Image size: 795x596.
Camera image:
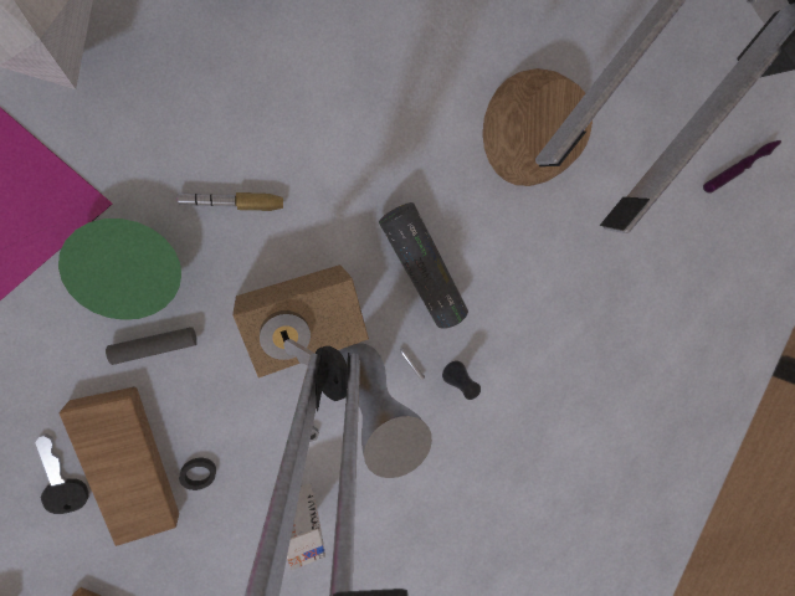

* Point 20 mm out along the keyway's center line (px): [288, 352]
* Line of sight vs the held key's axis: 29 degrees
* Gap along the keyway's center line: 15.6 mm
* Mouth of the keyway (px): [285, 337]
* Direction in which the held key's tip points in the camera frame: [-0.64, -0.17, 0.75]
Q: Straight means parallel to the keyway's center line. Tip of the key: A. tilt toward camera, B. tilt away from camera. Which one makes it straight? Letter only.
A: A
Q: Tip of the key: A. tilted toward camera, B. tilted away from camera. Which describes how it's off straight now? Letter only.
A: B
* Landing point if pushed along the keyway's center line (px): [284, 333]
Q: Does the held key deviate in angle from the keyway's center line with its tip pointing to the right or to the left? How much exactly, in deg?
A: 21 degrees left
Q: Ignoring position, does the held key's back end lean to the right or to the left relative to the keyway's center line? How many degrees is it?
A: 21 degrees right
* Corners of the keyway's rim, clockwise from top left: [280, 331], [286, 329], [290, 342], [284, 344]
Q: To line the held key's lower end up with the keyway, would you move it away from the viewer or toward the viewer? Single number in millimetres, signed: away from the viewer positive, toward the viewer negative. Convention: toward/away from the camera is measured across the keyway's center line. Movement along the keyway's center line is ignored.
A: 2.2
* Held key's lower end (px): [286, 345]
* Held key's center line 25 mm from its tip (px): [309, 359]
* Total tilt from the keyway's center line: 21 degrees
